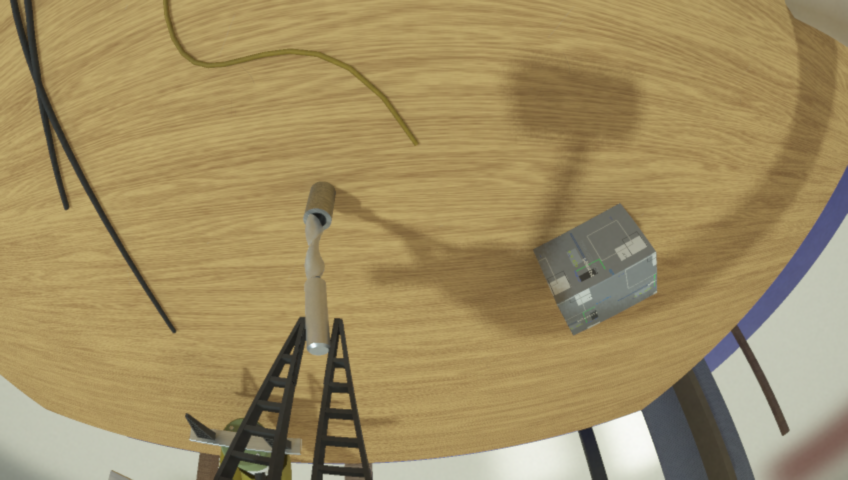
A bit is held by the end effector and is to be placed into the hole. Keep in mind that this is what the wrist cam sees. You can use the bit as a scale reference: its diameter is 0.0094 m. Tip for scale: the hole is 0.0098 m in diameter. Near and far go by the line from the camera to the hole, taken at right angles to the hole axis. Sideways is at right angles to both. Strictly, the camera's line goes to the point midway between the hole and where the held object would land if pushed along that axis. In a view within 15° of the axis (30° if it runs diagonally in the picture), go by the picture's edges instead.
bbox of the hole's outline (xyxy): [308, 212, 326, 227]

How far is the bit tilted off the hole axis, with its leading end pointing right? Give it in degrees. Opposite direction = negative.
-8

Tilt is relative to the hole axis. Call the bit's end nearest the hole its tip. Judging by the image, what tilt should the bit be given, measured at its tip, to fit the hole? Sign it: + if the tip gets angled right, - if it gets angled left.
8°
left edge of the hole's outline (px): (308, 218)
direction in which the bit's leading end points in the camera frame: [-0.23, -0.70, 0.67]
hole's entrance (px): (317, 220)
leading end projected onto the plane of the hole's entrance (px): (314, 219)
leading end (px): (314, 220)
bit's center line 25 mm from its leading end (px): (314, 256)

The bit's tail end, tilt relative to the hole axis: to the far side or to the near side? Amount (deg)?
far side, 1 degree
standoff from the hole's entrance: 1 mm
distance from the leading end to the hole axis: 1 mm
